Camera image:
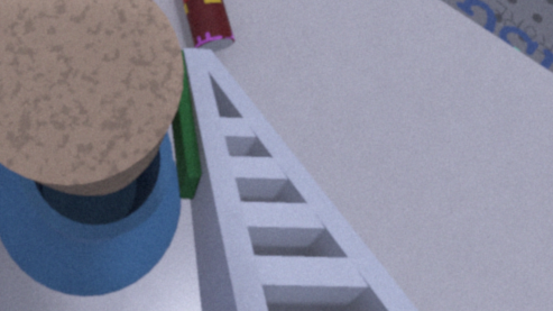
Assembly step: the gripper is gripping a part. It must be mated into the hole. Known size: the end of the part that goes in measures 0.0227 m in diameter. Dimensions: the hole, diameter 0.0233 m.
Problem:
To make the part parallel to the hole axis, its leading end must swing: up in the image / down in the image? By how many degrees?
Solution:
Down, 1°

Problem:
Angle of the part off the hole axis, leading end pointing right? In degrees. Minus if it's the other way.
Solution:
+6

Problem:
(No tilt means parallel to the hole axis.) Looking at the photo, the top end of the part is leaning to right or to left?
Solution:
left

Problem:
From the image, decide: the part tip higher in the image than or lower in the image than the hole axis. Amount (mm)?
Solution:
Higher, 3 mm

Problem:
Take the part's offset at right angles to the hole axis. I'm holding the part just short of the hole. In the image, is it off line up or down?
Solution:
up

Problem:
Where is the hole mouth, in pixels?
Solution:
(95, 156)

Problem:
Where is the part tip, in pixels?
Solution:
(95, 138)

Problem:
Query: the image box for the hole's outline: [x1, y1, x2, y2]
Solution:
[30, 93, 160, 224]

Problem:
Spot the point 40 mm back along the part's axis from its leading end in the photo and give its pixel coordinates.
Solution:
(70, 70)

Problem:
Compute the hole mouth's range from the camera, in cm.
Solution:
9.9 cm

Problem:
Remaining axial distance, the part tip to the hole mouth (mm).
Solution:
Can't tell exactly when looking along the axis: about 0 to 10 mm. A look from the side would settle it.

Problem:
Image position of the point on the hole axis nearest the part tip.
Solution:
(96, 154)

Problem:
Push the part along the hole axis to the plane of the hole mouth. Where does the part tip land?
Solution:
(95, 140)
